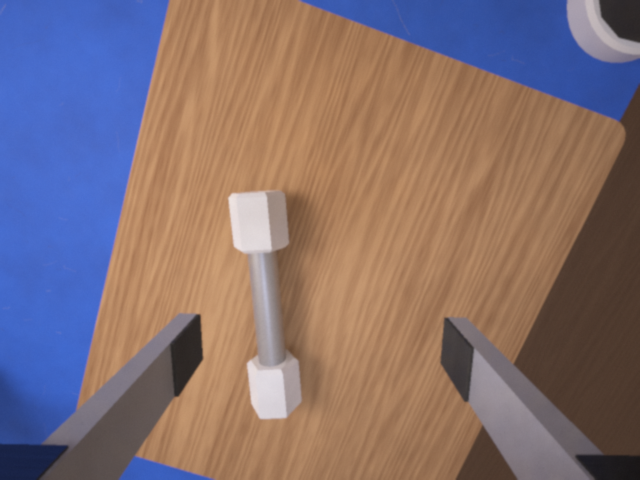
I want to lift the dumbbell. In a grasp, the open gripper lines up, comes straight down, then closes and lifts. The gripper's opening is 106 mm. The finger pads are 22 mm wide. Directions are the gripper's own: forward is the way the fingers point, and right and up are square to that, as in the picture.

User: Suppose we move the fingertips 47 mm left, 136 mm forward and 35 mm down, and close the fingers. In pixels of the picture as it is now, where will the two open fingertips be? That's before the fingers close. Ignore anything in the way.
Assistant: [206, 298] and [328, 300]

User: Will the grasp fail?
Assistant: No
